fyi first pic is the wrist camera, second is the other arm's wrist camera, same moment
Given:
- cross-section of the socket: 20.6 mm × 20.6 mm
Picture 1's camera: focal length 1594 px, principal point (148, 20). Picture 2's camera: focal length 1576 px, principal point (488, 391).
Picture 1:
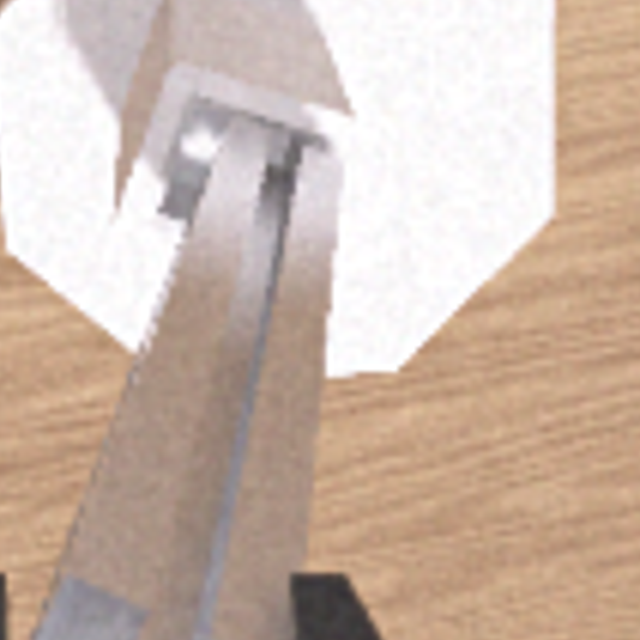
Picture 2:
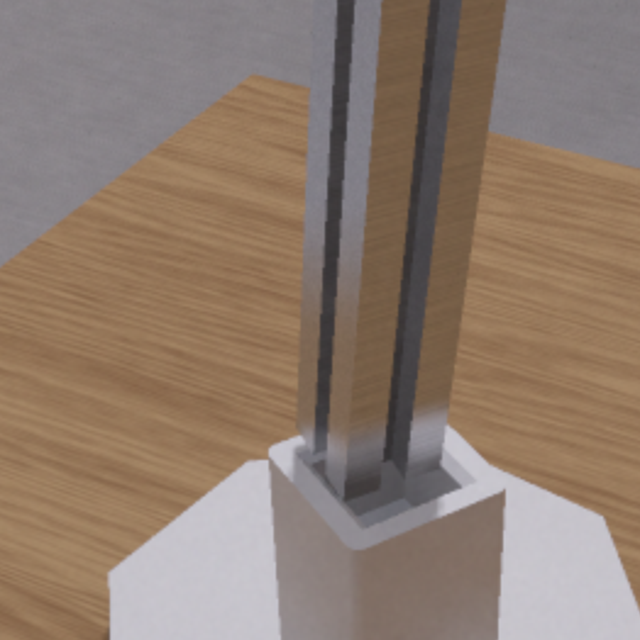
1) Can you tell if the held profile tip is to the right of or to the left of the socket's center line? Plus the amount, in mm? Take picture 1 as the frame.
5 mm right
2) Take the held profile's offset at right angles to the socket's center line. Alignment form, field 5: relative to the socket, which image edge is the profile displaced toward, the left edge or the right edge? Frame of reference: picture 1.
Right edge
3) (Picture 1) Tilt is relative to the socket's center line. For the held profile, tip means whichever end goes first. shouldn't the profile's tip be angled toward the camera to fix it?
yes
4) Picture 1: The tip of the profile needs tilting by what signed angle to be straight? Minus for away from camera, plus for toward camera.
+5°
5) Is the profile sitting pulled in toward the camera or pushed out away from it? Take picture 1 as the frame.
Pushed out away from the camera, 1 mm.
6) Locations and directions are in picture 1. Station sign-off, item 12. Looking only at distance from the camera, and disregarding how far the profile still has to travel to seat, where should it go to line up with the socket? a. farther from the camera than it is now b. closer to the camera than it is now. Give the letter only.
b
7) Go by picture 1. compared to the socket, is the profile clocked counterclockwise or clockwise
clockwise
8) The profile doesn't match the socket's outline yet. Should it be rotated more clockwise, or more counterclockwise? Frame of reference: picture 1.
It should be rotated more counterclockwise.
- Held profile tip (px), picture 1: (265, 189)
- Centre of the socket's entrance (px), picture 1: (235, 182)
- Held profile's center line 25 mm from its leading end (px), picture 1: (252, 242)
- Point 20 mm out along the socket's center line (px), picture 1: (241, 230)
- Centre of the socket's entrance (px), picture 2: (386, 467)
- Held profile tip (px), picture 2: (367, 447)
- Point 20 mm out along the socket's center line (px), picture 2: (385, 382)
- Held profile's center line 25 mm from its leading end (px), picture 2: (376, 353)
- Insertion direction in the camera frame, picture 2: [-0.03, 0.79, 0.61]
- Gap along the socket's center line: 2 mm
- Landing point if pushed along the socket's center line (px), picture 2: (367, 455)
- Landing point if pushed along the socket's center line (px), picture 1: (264, 185)
